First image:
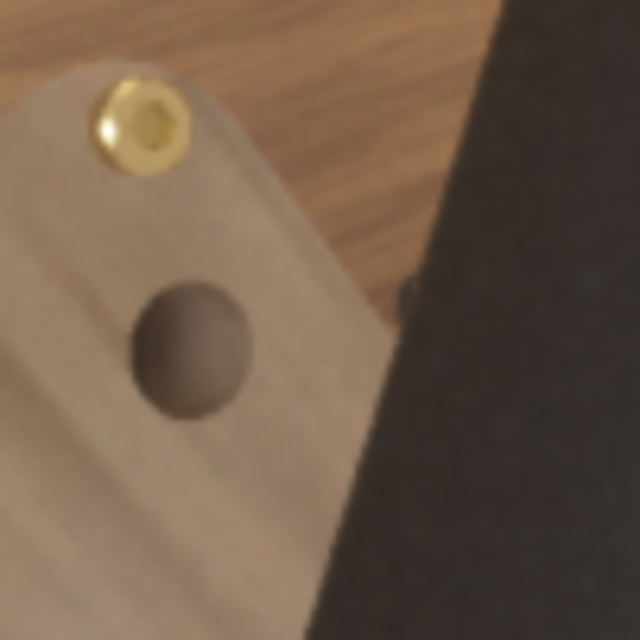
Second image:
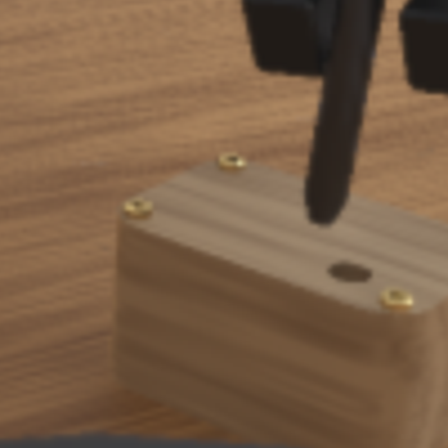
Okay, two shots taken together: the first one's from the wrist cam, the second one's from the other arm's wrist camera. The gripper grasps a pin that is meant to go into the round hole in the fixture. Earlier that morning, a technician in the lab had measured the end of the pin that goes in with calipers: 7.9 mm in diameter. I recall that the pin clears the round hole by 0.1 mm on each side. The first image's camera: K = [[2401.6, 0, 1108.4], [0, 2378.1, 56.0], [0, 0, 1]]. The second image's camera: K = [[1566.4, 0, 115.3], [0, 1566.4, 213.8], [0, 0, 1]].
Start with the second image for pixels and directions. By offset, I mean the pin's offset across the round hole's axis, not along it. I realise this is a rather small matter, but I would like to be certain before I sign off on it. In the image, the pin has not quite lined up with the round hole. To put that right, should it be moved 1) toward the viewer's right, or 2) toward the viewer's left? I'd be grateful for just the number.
1
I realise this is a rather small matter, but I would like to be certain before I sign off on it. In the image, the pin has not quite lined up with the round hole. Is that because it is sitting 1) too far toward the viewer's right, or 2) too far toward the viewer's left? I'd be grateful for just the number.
2
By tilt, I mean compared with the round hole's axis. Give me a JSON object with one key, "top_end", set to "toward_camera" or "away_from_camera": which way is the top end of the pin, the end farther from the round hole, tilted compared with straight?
{"top_end": "toward_camera"}
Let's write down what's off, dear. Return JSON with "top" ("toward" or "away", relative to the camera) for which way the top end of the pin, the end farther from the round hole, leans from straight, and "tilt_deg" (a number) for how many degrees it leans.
{"top": "toward", "tilt_deg": 2}
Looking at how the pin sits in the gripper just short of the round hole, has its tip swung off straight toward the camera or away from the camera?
Its tip has swung 2° away from the camera.
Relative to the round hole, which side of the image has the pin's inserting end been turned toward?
Left
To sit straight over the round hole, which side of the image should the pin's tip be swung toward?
Right
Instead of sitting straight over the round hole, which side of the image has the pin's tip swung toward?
Left
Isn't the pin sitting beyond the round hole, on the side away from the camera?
No
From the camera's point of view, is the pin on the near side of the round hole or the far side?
The near side.
